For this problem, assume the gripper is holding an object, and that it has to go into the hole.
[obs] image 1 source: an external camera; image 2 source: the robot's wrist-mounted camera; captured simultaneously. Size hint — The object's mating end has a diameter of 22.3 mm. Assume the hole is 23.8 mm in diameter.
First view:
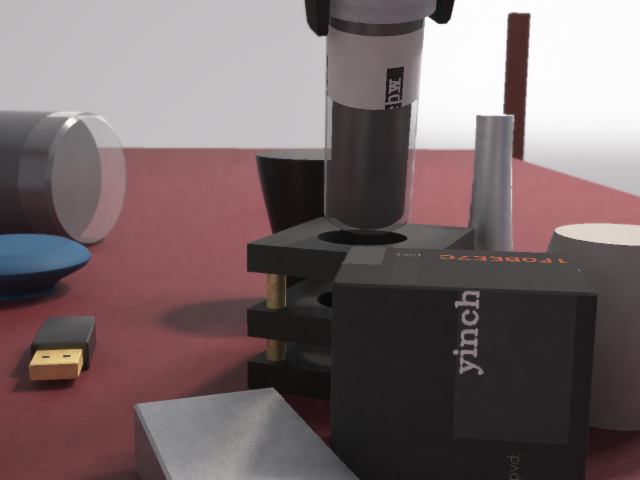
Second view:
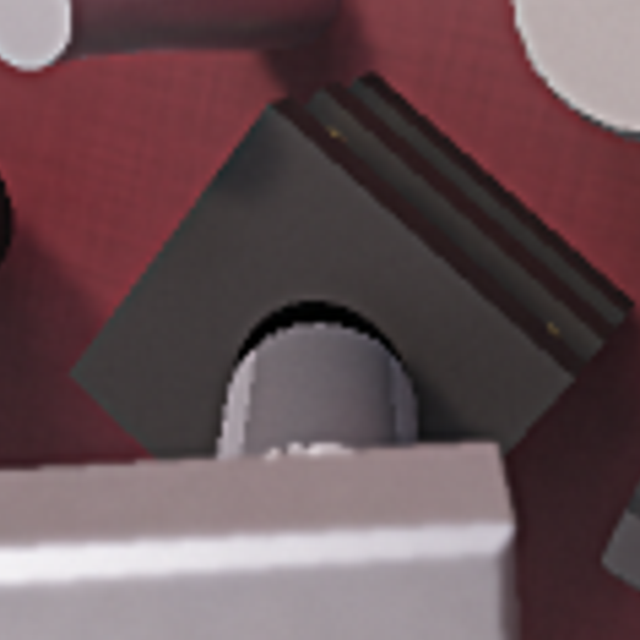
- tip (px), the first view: (366, 214)
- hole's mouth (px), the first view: (362, 237)
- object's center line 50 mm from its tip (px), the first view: (375, 25)
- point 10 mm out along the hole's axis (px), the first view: (362, 199)
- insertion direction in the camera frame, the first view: [-0.01, 0.98, 0.18]
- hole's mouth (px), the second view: (321, 395)
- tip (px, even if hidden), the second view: (320, 409)
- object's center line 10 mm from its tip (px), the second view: (319, 445)
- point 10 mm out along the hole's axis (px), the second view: (290, 419)
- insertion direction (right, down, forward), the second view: [0.37, -0.18, 0.91]
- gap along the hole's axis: 6 mm
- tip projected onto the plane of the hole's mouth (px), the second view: (339, 394)
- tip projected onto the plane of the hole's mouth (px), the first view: (366, 238)
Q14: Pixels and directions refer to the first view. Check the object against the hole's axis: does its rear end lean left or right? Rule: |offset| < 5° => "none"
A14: none
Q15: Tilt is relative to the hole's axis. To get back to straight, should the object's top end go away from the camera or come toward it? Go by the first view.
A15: Away
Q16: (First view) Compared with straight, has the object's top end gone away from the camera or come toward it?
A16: Toward
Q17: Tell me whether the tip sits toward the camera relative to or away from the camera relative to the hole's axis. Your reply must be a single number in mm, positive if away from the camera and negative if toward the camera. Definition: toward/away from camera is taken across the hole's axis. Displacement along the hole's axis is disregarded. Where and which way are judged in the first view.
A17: -2
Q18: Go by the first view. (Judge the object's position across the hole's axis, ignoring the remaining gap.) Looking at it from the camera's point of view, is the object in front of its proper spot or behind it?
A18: front
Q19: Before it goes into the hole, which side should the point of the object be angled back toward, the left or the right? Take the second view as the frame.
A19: It should be angled back toward the right.
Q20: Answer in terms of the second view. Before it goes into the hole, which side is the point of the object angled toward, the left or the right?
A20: It's angled toward the left.
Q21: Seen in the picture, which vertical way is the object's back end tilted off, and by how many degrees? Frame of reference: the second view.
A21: Down, 6°
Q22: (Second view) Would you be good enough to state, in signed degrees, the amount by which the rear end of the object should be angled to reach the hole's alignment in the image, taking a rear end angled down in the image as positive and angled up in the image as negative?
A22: -6°
